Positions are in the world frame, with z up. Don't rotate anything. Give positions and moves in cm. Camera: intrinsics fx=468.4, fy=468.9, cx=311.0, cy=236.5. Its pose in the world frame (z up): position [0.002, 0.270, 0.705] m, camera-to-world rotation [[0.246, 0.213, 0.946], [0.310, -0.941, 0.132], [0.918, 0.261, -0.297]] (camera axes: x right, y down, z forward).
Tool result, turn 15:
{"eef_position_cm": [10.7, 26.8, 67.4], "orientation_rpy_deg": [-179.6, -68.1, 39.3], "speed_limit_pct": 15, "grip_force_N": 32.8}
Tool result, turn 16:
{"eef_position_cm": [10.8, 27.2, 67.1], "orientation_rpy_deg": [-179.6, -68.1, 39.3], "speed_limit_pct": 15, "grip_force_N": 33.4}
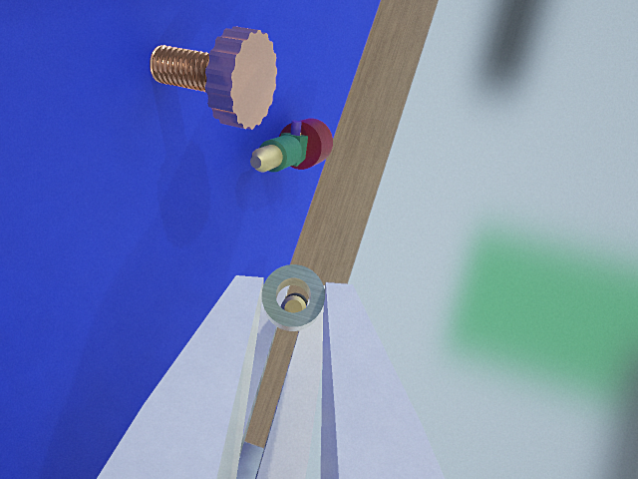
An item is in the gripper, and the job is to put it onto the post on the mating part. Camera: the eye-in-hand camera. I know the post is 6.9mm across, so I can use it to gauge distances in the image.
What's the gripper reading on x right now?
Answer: 10.8 cm
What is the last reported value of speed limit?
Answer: 15%
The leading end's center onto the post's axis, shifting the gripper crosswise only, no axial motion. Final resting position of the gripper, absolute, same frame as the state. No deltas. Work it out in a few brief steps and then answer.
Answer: Now at [10.8, 27.2, 67.1]
Move by [0.0, -0.2, 0.1]
x: 10.8 + 0.0 = 10.8
y: 27.2 - 0.2 = 27.0
z: 67.1 + 0.1 = 67.2
=> [10.8, 27.0, 67.2]
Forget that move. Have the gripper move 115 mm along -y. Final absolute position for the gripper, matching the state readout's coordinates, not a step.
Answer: [10.8, 15.7, 67.1]
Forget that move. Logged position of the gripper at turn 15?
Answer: [10.7, 26.8, 67.4]
